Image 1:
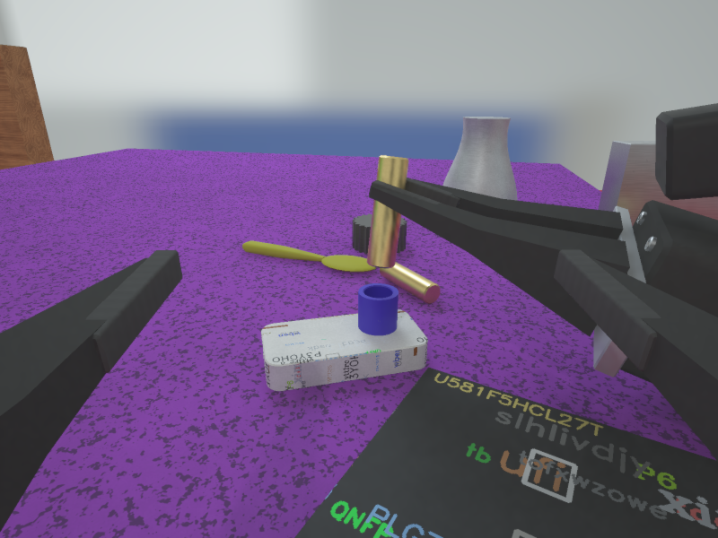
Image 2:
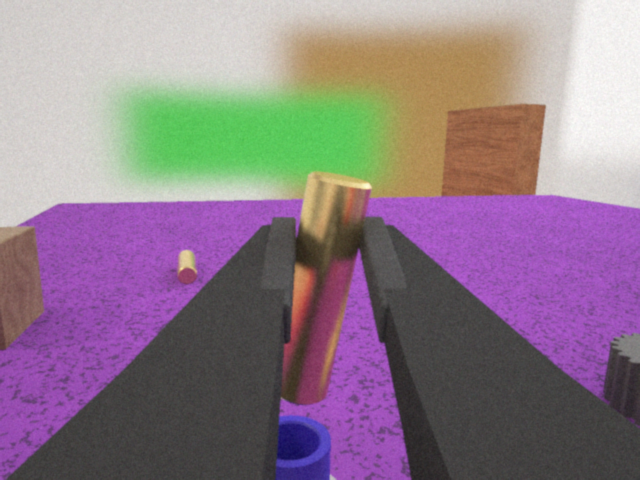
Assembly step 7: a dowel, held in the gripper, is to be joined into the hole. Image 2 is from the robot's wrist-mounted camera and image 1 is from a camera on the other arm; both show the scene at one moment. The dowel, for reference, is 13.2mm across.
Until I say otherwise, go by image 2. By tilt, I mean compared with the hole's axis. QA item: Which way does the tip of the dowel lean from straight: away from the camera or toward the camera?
The tip leans 2° away from the camera.
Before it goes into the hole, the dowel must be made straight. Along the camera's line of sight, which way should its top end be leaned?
Away from the camera
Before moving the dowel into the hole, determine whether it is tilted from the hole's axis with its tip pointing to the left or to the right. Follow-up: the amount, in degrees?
left, 9°
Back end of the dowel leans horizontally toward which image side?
Right
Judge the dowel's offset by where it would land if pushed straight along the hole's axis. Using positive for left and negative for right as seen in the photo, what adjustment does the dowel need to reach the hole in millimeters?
+2 mm
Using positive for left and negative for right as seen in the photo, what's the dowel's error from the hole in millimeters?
-2 mm
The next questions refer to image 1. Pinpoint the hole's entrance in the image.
(378,291)
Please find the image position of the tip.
(380,265)
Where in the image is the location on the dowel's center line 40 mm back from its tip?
(391,177)
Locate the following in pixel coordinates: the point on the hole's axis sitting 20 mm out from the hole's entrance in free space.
(379,251)
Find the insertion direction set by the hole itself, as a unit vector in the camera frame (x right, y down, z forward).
[-0.01, 0.93, 0.37]
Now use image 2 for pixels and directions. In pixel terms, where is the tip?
(298,389)
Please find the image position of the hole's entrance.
(290,439)
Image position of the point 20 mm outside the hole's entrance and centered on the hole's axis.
(291,359)
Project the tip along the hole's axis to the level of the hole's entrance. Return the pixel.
(298,439)
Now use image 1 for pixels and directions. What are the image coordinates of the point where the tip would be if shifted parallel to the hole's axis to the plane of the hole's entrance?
(379,290)
